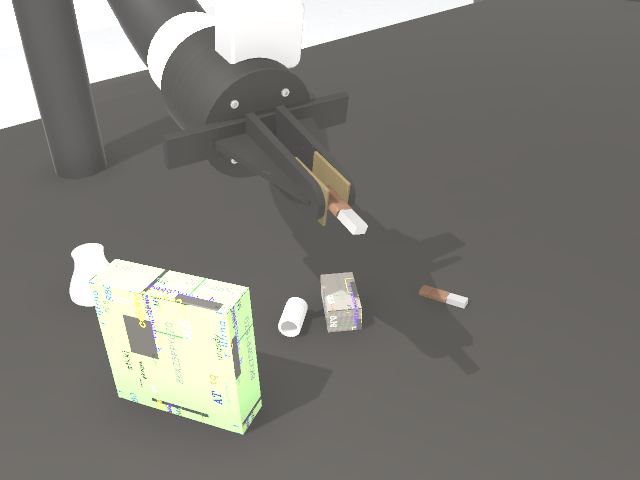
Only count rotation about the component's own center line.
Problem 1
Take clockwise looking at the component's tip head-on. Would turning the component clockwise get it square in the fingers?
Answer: no

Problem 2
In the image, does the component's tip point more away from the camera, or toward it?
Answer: toward

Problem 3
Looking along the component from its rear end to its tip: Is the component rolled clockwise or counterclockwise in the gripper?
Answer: counterclockwise
